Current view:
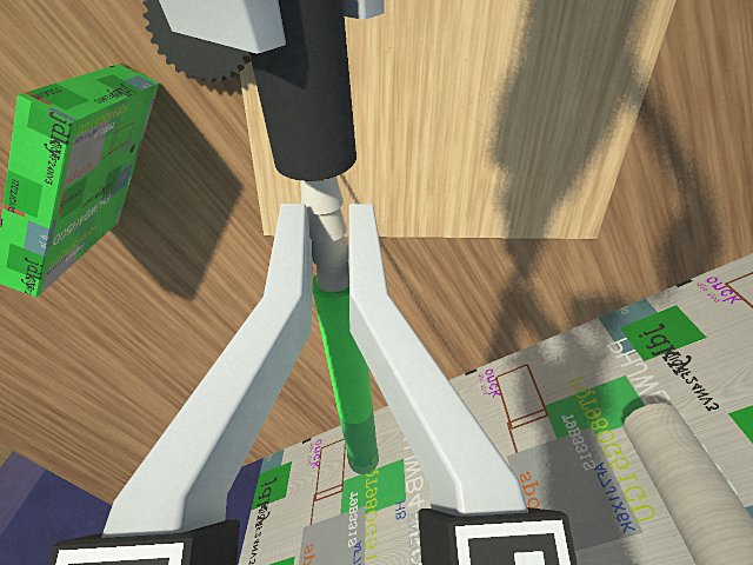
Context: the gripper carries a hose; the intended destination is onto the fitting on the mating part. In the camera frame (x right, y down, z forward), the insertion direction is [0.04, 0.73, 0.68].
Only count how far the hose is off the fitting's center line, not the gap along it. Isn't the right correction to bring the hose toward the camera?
No
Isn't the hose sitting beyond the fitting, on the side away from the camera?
No
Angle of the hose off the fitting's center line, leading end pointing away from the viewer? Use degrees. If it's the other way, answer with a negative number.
0
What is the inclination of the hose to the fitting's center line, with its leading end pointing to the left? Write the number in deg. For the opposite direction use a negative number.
0
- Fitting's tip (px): [317, 173]
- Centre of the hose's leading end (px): [316, 161]
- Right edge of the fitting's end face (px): [334, 171]
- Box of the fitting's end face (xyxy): [300, 164, 334, 182]
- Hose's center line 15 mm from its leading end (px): [302, 71]
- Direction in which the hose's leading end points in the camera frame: [0.04, 0.73, 0.68]
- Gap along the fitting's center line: 5.1 mm
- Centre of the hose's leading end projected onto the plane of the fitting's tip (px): [320, 186]
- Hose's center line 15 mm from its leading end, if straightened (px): [301, 71]
